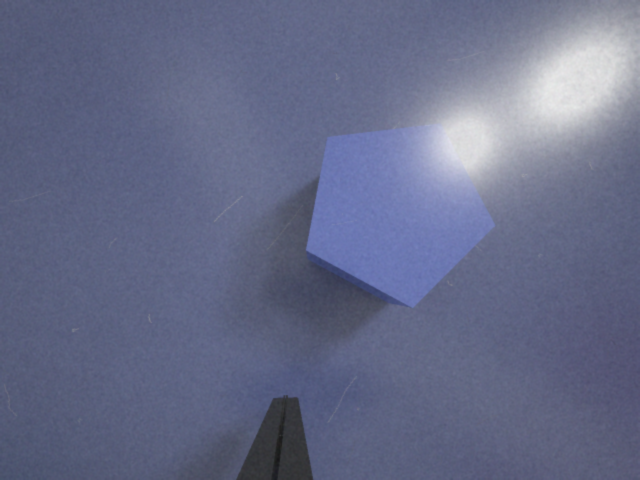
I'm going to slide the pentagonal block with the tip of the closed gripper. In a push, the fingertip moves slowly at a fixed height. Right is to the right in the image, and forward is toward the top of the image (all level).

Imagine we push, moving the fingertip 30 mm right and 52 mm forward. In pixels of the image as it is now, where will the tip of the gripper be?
(369, 257)

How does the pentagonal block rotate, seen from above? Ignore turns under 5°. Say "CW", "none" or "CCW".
none
